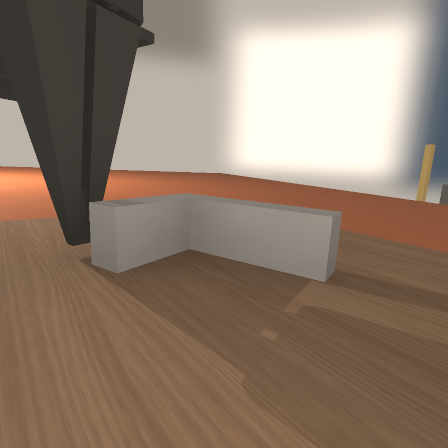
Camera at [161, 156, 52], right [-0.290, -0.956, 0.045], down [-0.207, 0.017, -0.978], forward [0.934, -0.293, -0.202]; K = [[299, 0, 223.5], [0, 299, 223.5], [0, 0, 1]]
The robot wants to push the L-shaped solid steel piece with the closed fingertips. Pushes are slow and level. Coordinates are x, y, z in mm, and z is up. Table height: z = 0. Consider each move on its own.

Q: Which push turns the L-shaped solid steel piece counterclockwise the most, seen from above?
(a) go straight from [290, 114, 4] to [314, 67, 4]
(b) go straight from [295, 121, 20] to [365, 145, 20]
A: (a)

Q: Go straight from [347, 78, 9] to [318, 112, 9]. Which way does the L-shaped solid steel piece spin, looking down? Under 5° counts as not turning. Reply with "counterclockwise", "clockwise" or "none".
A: none

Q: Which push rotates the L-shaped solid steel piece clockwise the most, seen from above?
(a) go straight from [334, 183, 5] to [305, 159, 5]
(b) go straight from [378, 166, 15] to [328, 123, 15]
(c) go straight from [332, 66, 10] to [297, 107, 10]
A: (c)

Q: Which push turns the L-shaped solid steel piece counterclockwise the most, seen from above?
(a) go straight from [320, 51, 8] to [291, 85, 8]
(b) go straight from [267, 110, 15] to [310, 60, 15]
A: (b)

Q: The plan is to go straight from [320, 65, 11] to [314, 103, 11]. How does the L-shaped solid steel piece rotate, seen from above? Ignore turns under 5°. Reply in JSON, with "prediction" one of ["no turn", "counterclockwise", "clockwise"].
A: {"prediction": "clockwise"}

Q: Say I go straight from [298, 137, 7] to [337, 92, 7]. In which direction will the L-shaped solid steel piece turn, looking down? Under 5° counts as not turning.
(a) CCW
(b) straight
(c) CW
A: b
